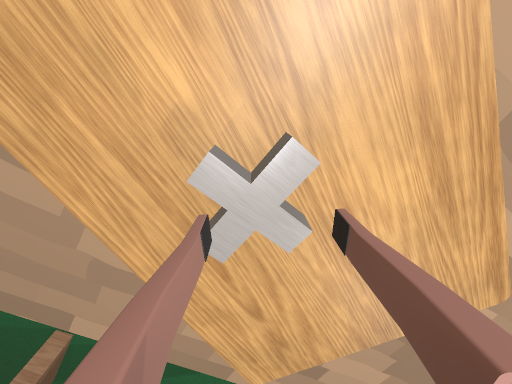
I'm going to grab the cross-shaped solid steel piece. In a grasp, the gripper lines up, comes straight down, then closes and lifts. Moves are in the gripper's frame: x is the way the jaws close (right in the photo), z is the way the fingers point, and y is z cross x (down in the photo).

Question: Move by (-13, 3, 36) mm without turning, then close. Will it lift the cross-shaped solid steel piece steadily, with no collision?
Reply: Yes

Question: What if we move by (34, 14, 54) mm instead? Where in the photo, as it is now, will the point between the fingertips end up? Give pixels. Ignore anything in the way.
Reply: (304, 204)

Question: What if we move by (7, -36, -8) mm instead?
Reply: (288, 171)

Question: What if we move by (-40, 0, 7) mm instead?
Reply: (207, 222)

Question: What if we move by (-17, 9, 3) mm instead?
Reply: (244, 235)
